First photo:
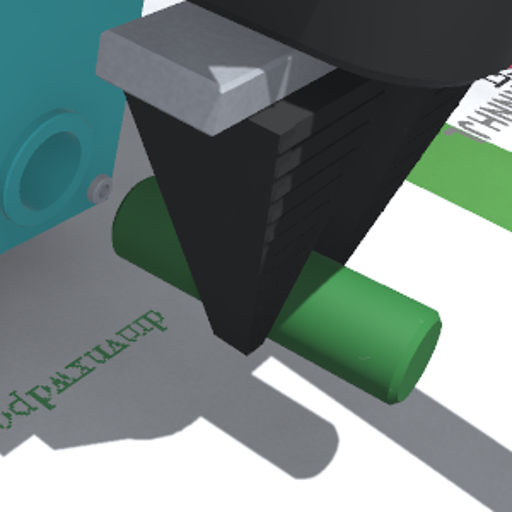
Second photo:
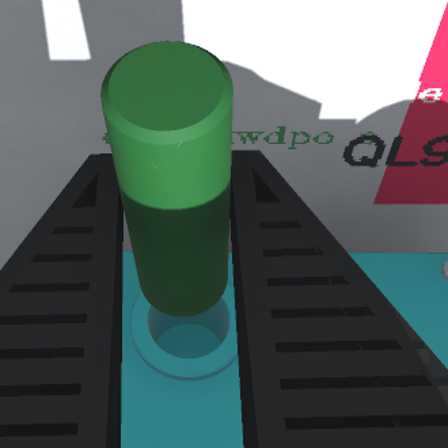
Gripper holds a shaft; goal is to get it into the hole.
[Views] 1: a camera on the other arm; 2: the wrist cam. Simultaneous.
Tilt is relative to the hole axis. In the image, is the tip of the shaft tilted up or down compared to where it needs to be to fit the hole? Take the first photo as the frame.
down
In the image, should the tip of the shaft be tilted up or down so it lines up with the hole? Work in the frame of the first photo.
up
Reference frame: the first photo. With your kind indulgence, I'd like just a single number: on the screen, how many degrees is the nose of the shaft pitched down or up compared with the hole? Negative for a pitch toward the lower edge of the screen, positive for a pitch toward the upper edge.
-3.4°
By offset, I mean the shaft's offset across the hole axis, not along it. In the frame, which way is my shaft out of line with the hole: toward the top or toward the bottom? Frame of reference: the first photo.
top
